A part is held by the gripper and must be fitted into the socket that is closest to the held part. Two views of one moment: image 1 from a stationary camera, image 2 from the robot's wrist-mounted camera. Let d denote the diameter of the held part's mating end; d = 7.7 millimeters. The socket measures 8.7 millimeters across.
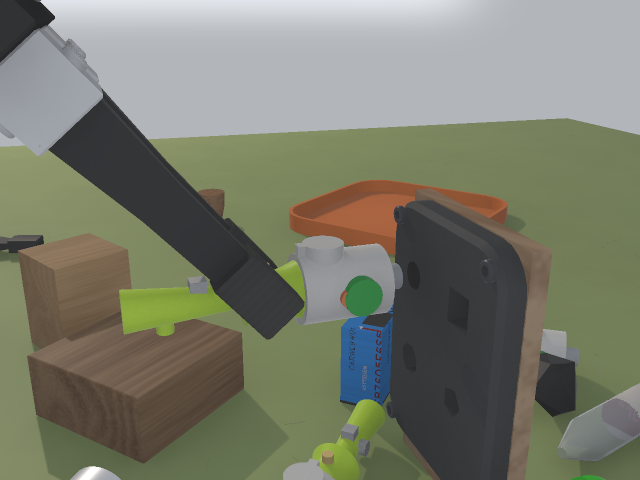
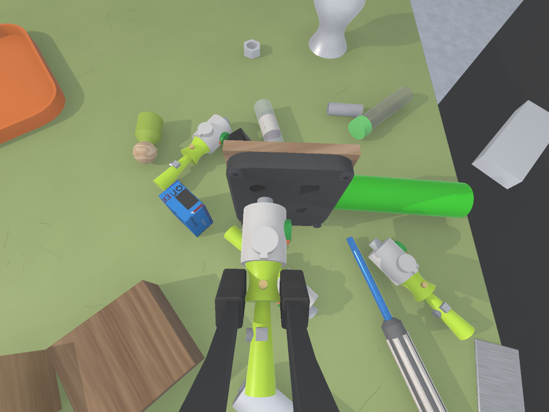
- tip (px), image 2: [265, 199]
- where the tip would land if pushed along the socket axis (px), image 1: [419, 272]
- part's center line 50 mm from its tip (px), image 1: [230, 297]

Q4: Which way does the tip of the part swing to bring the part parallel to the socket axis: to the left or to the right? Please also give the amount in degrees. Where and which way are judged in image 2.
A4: 0 deg
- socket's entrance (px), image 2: [258, 188]
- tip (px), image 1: [397, 275]
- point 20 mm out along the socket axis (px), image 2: [256, 226]
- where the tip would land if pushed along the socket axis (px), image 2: [265, 186]
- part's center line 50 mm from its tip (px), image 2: [262, 309]

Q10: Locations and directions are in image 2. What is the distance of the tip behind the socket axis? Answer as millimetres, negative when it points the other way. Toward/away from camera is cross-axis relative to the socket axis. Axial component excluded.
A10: -2.4

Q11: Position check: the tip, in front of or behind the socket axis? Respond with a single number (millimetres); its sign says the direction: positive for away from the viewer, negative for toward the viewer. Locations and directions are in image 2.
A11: -2.4
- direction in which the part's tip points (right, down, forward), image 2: [0.01, -0.92, 0.40]
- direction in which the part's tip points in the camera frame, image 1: [0.95, -0.10, 0.31]
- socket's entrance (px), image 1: [413, 275]
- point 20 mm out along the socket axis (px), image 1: [352, 283]
